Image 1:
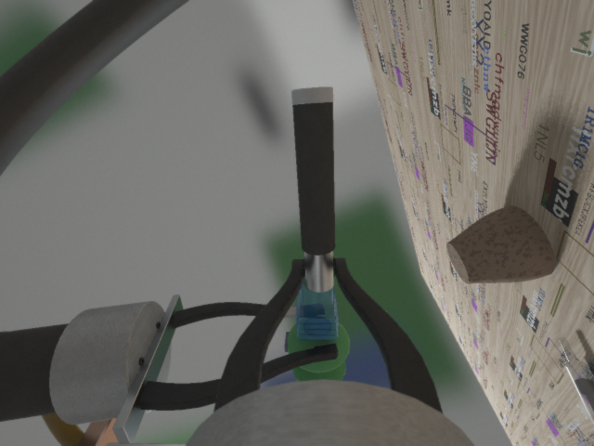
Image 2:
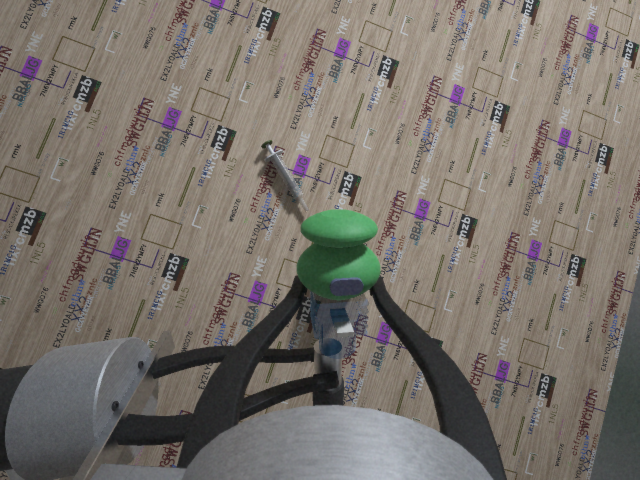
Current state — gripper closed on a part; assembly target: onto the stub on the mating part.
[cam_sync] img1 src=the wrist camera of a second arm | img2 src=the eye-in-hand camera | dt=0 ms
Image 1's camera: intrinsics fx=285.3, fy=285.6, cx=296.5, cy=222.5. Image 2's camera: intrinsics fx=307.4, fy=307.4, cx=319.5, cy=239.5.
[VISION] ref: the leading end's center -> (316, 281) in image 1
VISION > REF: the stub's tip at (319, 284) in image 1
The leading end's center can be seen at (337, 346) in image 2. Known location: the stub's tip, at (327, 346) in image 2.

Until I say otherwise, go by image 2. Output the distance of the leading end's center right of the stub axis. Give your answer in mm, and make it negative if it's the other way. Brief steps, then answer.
Leading end at (337, 346), stub at (327, 346)
Gap along the axis ≈ 1.3 mm
Pushed straight on, it lands at (337, 348)
Its miss has a component of 9.3 px right
Scale that way ≈ 1.54 px/mm
Offset = 9.3 / 1.54 = 6.0 mm
So: 6.0
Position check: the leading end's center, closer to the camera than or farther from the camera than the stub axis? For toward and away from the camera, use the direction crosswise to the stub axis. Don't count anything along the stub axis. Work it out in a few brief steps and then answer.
Image 2: leading end at (337, 346), stub at (327, 346)
Image 1: leading end at (316, 281), stub at (319, 284)
Let g be the gap along the axis, d the offset away from image 2's camera, and s the offset to the right in image 2
s ≈ 6.0 mm
In image 2 it looks -0.1 mm out along the axis: 0.79 g + 0.61 d - 0.01 s = -0.1
In image 1 it looks -2.6 mm across the axis (right is positive): 0.99 d - 0.16 s = -2.6
Solving: g = 1.2 mm, d = -1.7 mm
So: closer
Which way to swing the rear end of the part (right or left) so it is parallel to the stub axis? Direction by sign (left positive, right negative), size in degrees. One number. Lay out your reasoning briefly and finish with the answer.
Leading end at (337, 346)
50 mm back along its center line: (338, 276)
If it were straight, that would be at (337, 276)
The difference has a component of 0.6 px right
At about 1.68 px/mm, that's 0.6 / 1.68 = 0.4 mm
Its rear end leans asin(0.4 / 50) = 0° that way
So: 0
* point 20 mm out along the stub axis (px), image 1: (320, 307)
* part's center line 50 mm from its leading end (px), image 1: (317, 335)
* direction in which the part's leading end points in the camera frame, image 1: [-0.05, -0.92, -0.38]
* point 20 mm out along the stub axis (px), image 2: (327, 319)
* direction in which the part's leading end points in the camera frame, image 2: [0.01, 0.95, 0.32]
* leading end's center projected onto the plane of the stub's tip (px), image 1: (315, 279)
